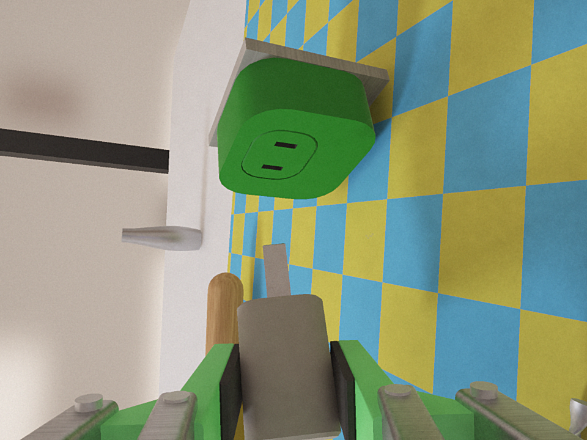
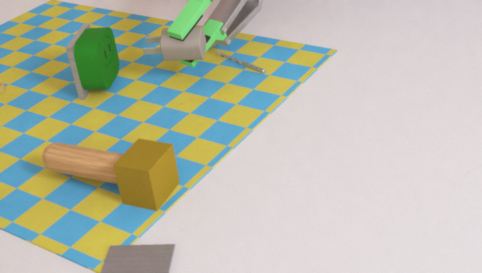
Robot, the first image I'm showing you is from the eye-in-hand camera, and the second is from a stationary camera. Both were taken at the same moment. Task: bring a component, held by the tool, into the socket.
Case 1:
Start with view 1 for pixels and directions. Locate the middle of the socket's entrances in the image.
(278, 156)
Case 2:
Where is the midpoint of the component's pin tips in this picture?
(274, 253)
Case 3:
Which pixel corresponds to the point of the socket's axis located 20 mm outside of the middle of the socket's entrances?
(285, 211)
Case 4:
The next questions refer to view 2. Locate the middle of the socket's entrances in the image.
(107, 51)
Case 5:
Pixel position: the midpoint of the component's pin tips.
(144, 45)
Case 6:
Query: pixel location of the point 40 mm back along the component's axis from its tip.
(191, 43)
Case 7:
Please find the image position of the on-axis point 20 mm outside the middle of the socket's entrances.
(130, 50)
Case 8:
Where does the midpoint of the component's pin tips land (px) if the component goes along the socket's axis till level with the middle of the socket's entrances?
(106, 47)
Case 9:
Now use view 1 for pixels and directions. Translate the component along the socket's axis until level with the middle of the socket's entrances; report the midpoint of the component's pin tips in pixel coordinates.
(264, 157)
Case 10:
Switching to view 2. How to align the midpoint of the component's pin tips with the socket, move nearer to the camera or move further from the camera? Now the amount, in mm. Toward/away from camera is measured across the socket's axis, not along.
Further, 3.1 mm
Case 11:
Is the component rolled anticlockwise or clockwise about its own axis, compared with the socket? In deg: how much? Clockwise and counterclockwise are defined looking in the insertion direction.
Anticlockwise, 21 degrees
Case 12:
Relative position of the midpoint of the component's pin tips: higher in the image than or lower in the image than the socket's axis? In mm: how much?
Higher, 3.3 mm
